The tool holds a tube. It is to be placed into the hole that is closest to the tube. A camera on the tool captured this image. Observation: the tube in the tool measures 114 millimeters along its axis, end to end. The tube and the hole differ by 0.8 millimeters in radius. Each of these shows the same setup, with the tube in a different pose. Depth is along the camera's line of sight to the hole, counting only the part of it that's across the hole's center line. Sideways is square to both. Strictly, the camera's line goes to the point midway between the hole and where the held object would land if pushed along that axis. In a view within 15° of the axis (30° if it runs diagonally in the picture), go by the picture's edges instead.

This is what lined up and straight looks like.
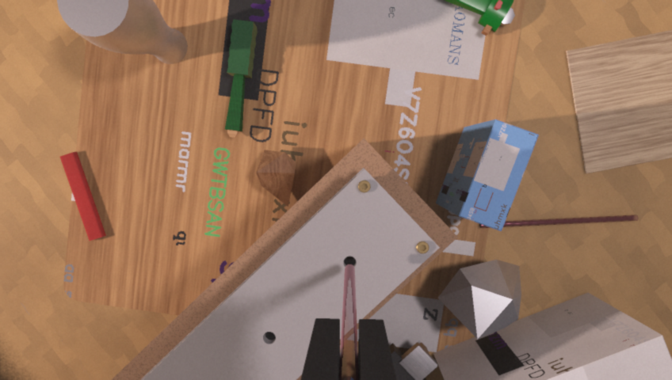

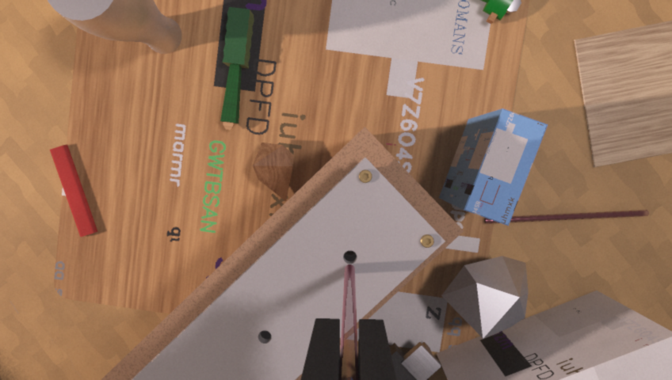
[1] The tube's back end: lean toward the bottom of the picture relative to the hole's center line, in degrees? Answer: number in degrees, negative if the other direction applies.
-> 0

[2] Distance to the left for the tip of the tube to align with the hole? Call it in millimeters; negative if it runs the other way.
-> -0.1

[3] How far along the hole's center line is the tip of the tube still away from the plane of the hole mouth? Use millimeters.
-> Unclear when looking along the axis: about 0 to 19 mm. A look from the side would help.

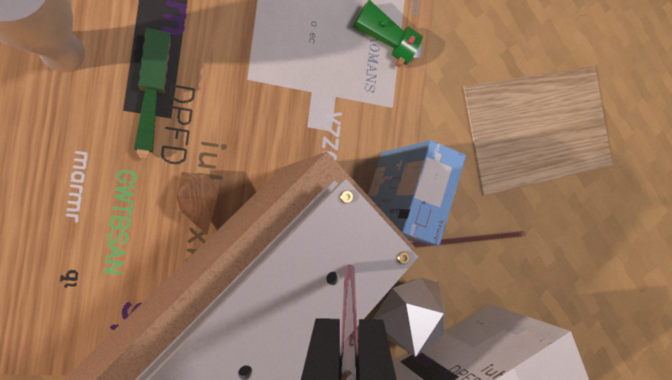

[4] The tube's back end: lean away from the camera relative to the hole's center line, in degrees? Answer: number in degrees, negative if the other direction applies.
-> -15

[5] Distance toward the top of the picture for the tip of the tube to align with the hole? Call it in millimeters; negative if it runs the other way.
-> -6.5

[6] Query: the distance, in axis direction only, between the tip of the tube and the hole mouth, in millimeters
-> 1.8

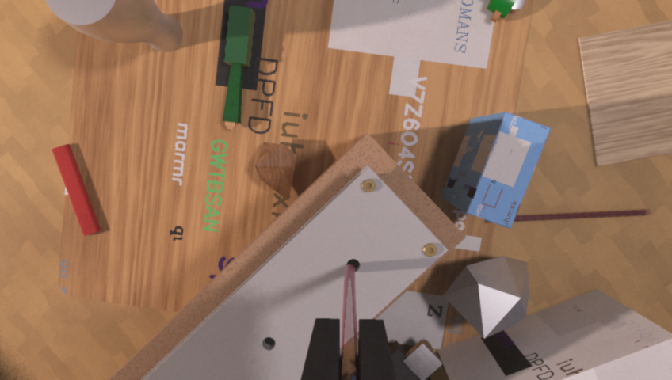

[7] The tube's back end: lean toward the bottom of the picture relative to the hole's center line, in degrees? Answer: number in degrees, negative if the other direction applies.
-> -2

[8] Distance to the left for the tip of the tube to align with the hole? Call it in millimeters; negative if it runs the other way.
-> -1.5

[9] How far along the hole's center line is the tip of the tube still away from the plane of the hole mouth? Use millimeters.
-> Unclear when looking along the axis: about 0 to 20 mm. A look from the side would help.

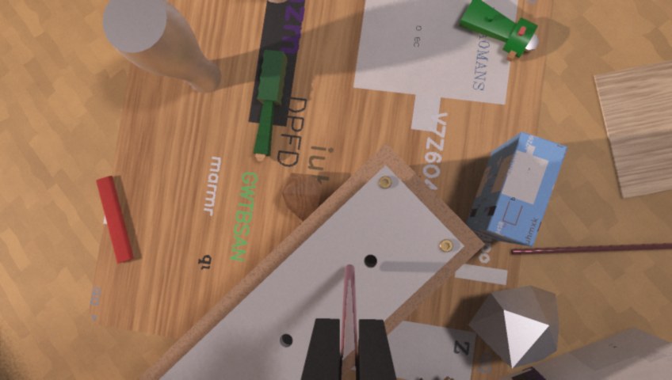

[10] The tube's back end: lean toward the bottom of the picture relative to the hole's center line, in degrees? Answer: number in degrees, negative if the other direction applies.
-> 8

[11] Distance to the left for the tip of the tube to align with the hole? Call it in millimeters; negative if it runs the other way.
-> -8.6

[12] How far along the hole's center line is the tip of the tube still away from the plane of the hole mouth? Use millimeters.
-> Unclear when looking along the axis: about 3 to 25 mm. A look from the side would help.

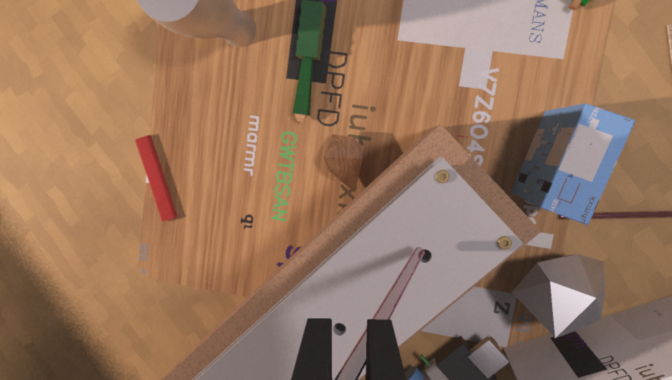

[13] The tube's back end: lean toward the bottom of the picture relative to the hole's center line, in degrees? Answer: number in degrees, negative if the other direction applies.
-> 3

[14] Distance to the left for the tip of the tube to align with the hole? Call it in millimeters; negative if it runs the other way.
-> -2.6

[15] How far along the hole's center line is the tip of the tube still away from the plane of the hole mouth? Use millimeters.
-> Unclear when looking along the axis: about 5 to 27 mm. A look from the side would help.

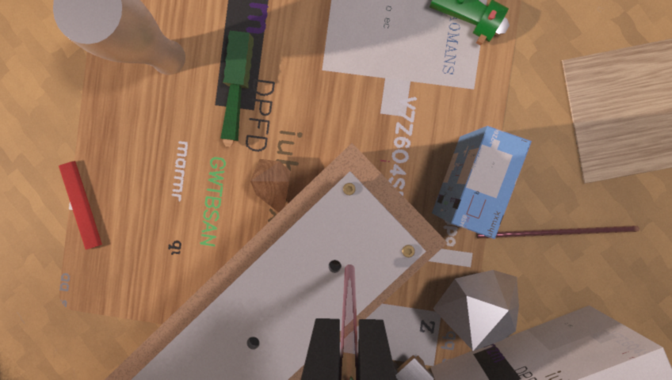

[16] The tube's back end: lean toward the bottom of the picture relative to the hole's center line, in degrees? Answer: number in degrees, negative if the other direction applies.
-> 2

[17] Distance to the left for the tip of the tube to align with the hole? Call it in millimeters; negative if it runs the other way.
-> 6.9

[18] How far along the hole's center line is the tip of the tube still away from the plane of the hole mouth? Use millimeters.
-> Unclear when looking along the axis: about 6 to 28 mm. A look from the side would help.

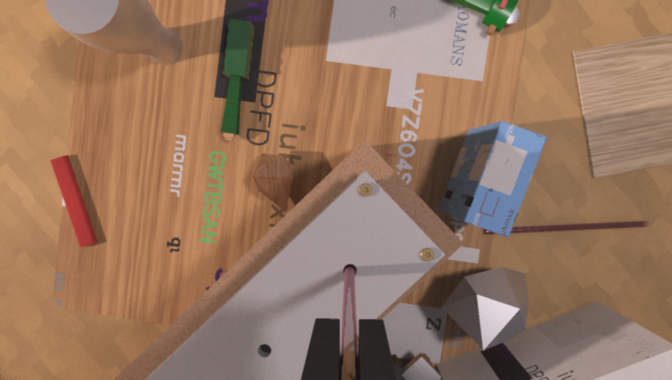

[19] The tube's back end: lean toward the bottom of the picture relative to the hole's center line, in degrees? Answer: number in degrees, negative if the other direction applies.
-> 0

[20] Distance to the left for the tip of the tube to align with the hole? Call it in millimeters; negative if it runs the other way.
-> -0.2

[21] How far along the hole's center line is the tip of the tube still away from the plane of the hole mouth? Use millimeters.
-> Unclear when looking along the axis: about 0 to 19 mm. A look from the side would help.
